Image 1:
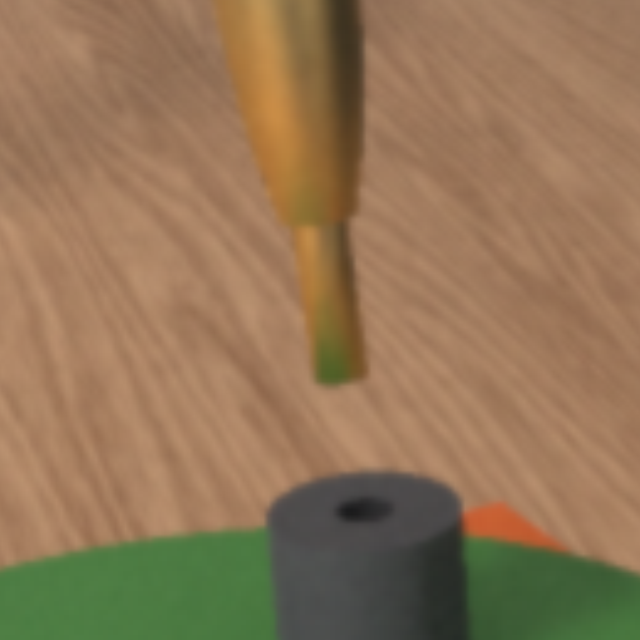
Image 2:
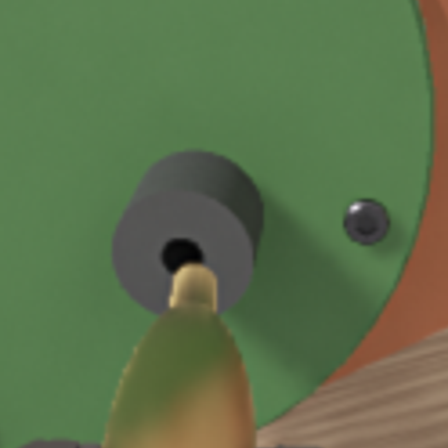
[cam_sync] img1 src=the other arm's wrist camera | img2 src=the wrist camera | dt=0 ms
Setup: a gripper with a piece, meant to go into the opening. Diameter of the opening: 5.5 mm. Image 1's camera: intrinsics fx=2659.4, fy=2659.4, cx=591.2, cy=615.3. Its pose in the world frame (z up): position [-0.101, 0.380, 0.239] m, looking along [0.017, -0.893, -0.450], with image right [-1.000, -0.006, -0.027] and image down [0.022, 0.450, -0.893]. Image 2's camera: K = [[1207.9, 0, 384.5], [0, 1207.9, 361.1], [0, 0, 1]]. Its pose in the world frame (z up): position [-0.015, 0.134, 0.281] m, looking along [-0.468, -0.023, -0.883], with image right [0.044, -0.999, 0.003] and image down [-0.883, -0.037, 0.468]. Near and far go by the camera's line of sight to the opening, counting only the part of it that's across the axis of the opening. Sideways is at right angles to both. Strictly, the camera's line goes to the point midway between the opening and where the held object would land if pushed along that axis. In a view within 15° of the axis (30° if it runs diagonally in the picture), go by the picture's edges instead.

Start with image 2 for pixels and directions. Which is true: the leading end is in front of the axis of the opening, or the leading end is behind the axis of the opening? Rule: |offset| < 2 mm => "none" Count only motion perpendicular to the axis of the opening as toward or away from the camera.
in front
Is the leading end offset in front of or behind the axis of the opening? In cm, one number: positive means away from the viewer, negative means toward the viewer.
-0.26
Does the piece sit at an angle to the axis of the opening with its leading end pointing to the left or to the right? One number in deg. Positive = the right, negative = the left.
-4
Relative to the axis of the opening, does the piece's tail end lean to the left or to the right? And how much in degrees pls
right, 4°
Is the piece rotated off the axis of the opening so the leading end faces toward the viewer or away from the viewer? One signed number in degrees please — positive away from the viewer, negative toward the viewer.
+6
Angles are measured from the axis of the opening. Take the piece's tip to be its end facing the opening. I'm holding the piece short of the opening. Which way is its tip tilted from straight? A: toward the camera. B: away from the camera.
B
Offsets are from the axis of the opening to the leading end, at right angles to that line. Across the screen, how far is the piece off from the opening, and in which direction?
2.5 mm to the right
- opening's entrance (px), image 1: (364,510)
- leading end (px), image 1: (341,377)
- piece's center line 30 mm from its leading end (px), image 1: (294,46)
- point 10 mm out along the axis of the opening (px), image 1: (357,409)
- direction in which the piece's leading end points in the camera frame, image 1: [0.11, 0.93, 0.35]
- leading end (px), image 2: (195,285)
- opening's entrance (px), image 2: (182,257)
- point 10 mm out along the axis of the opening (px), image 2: (170,290)
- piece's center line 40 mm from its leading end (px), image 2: (181,439)
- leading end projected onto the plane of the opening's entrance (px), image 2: (207,246)
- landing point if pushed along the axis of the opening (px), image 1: (350,496)
